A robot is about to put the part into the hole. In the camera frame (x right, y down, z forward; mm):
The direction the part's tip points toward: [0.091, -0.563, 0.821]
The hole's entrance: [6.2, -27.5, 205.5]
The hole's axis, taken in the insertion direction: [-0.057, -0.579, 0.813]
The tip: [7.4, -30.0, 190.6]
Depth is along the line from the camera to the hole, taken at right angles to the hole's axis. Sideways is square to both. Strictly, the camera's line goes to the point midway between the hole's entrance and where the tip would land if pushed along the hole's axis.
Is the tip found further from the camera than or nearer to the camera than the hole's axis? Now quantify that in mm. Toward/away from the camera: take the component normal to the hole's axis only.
10.4 mm nearer

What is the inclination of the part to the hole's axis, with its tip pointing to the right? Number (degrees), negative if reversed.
8

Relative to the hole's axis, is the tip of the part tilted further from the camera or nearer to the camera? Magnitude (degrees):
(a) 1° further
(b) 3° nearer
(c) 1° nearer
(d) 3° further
d

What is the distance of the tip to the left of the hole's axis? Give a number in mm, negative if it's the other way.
-2.5
